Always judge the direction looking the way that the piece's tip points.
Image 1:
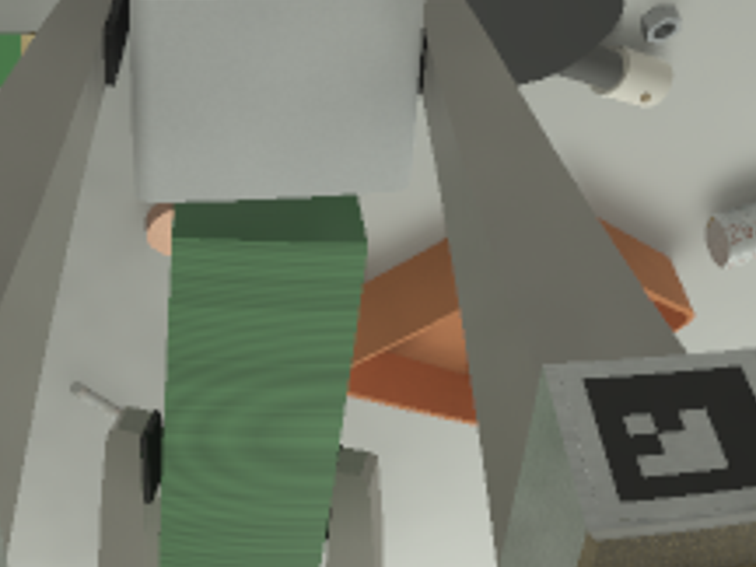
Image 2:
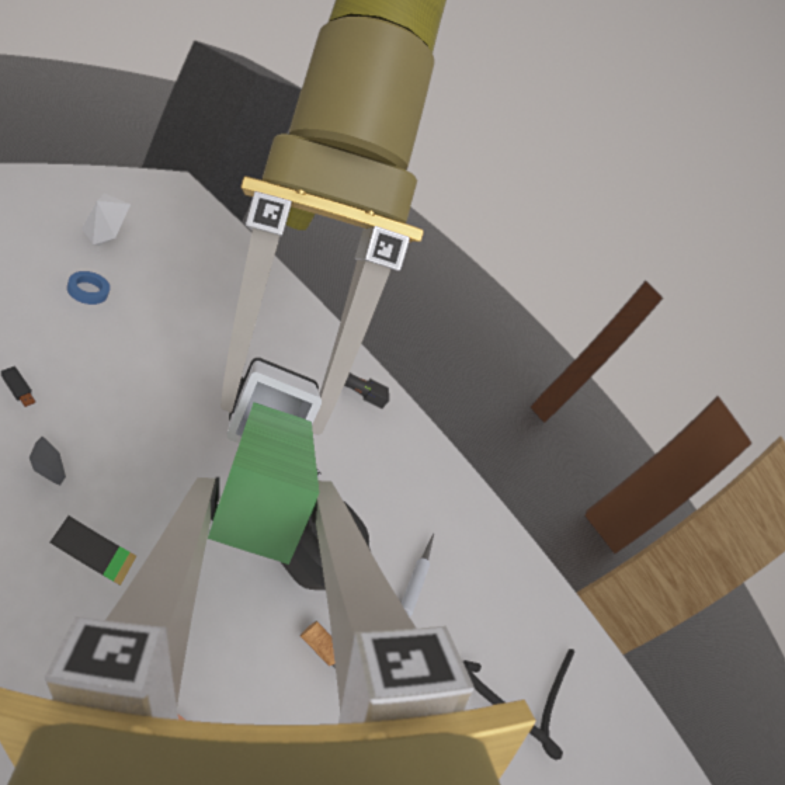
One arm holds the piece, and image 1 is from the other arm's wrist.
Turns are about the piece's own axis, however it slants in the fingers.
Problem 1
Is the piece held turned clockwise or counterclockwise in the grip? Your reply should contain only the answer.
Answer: Clockwise

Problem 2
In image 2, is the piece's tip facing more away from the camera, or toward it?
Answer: Away
